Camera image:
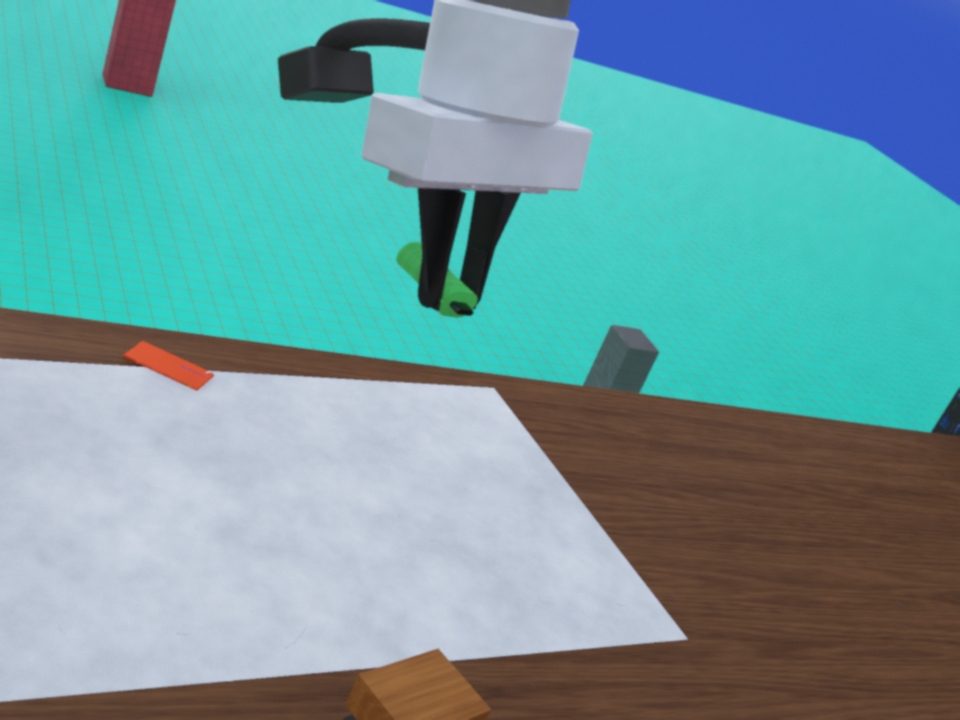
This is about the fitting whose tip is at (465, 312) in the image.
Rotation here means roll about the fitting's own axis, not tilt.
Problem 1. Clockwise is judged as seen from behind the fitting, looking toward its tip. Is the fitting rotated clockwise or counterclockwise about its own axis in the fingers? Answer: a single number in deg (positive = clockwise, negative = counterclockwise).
-9

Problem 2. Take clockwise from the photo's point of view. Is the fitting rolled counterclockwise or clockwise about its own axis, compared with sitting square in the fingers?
Clockwise

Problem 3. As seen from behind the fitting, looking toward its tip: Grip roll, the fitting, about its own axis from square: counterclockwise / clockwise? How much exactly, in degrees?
9 degrees counterclockwise
